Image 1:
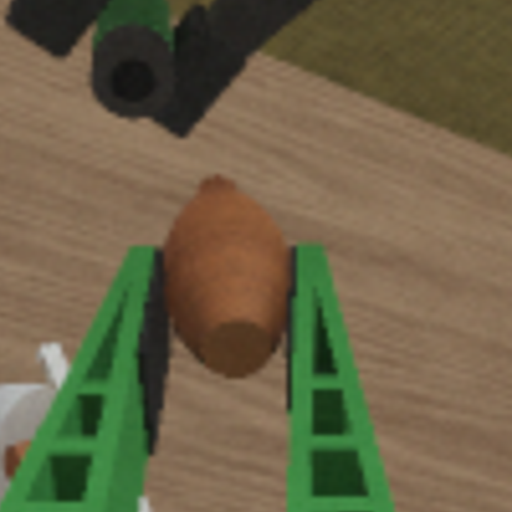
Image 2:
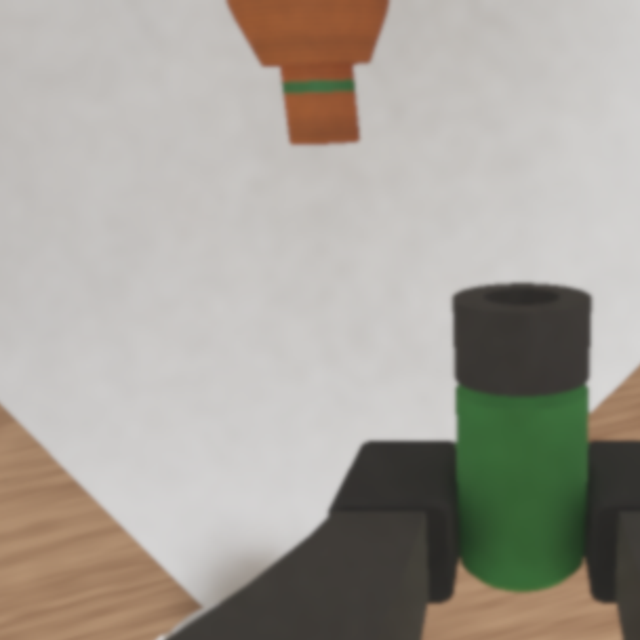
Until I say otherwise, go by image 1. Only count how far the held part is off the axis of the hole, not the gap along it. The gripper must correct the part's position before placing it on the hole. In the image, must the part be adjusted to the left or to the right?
To the left

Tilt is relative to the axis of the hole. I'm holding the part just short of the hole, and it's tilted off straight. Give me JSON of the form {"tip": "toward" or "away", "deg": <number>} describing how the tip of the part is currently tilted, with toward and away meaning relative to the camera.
{"tip": "toward", "deg": 2}

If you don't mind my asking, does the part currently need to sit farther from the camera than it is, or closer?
closer

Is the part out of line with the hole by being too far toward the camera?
No

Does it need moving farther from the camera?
No.
